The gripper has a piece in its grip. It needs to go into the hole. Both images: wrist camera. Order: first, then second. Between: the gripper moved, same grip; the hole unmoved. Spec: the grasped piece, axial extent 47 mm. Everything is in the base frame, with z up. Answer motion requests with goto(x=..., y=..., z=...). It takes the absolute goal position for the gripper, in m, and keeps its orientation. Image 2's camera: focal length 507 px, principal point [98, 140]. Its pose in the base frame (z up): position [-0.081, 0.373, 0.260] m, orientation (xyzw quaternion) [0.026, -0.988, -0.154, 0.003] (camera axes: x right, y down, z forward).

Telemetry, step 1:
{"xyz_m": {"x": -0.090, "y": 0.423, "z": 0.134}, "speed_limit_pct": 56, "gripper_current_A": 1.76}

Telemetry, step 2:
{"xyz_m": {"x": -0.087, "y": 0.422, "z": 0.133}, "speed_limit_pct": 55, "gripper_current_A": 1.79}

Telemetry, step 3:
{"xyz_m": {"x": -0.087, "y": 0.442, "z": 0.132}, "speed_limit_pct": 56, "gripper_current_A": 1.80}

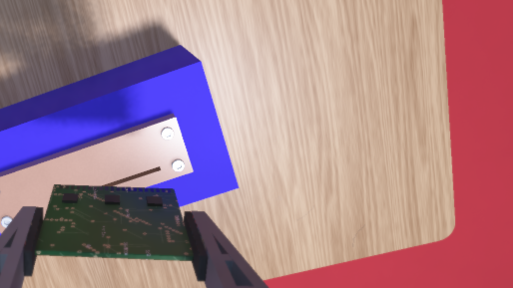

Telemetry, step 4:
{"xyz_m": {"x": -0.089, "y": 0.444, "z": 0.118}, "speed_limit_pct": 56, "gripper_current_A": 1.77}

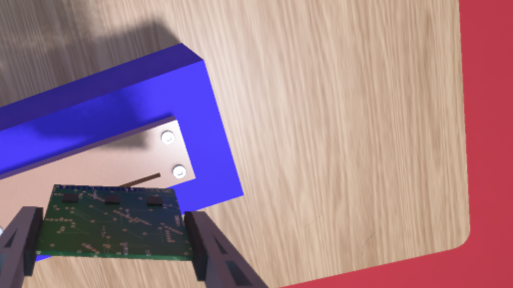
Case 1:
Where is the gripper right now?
{"x": -0.089, "y": 0.444, "z": 0.118}
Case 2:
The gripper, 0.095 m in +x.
goto(x=0.006, y=0.444, z=0.118)
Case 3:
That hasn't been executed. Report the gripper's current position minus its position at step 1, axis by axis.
{"x": 0.001, "y": 0.021, "z": -0.016}
